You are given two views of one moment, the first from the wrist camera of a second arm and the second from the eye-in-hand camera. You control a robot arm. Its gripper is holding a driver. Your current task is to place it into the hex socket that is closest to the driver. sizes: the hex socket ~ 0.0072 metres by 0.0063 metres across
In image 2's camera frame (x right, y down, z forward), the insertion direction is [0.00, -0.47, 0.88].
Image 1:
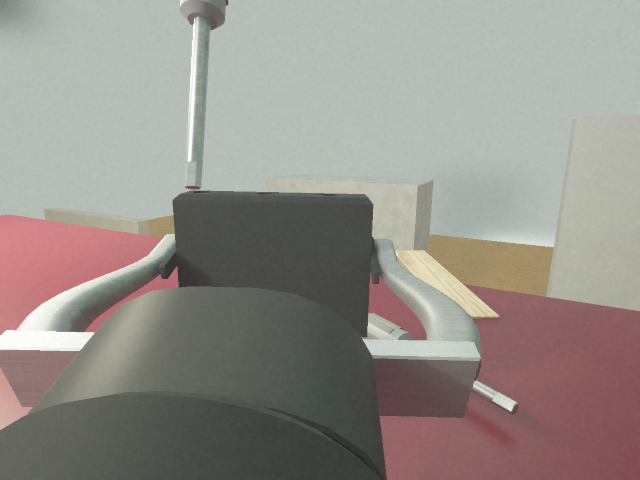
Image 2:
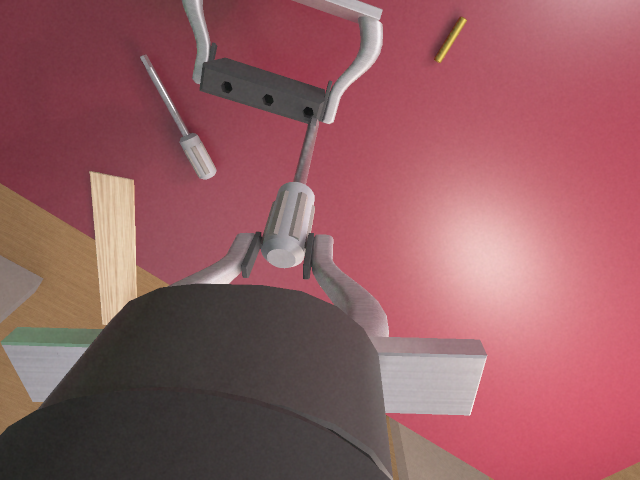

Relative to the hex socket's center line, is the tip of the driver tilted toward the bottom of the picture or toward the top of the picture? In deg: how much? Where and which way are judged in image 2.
up, 17 degrees

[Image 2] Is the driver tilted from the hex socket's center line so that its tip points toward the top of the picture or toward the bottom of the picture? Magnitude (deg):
up, 17 degrees

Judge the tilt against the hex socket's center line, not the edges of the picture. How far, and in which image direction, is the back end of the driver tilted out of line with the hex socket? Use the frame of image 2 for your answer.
5° to the left

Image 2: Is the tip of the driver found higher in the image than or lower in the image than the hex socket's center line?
lower
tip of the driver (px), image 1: [192, 188]
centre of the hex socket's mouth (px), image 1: [201, 192]
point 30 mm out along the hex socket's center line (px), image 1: [197, 110]
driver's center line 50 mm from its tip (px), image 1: [199, 66]
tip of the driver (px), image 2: [314, 121]
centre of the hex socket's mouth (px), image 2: [308, 112]
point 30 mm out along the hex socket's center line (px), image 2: [305, 123]
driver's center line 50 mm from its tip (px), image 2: [302, 169]
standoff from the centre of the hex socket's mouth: 0.9 mm
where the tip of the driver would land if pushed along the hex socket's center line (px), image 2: [314, 121]
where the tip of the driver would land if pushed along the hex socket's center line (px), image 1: [192, 190]

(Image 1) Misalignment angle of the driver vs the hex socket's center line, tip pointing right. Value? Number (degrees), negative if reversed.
-6

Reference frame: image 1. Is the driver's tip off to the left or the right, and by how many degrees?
The left, 6°

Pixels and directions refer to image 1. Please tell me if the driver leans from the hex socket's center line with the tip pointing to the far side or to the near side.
near side

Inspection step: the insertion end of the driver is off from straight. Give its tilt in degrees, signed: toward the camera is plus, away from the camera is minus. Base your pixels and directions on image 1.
16°
